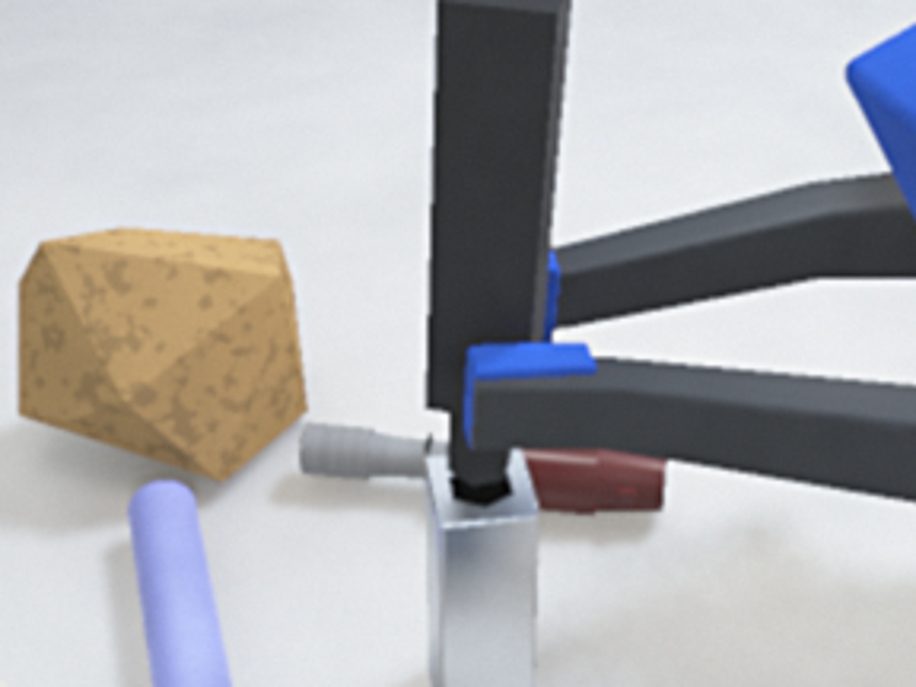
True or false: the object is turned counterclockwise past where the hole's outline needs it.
False
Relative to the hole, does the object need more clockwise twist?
No.
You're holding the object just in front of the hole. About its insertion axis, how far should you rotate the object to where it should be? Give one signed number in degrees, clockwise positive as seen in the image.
-19.3°
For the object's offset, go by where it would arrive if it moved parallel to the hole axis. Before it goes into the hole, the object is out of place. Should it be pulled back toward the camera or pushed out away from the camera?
Pulled back
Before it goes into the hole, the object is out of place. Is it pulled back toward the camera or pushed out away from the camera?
Pushed out
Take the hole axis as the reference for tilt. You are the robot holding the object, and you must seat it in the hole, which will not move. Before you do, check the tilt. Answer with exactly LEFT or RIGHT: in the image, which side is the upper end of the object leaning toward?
RIGHT
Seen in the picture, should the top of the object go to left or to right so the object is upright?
left
